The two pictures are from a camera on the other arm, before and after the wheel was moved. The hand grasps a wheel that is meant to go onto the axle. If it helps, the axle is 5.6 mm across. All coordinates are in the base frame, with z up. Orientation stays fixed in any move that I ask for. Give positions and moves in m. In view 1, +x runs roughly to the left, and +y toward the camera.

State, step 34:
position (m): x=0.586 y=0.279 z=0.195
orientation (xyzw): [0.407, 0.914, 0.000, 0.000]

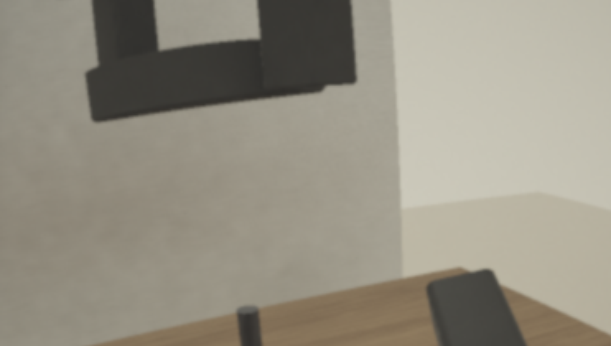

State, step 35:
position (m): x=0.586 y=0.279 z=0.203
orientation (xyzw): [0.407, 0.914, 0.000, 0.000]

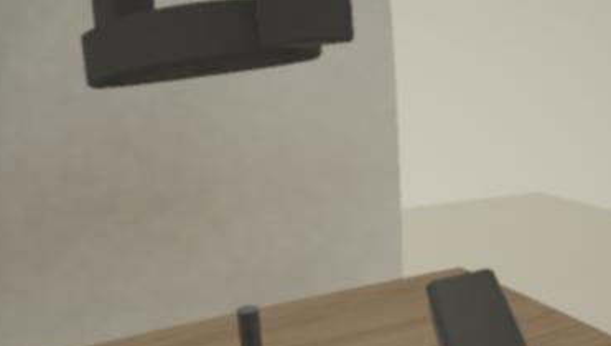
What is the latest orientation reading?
[0.407, 0.914, 0.000, 0.000]
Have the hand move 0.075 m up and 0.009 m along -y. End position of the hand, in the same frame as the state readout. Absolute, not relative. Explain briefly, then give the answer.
Now at x=0.586 y=0.279 z=0.203
Move by x=0.000 y=-0.009 z=0.075
x: 0.586 + 0.000 = 0.586
y: 0.279 - 0.009 = 0.270
z: 0.203 + 0.075 = 0.278
Final answer: x=0.586 y=0.270 z=0.278
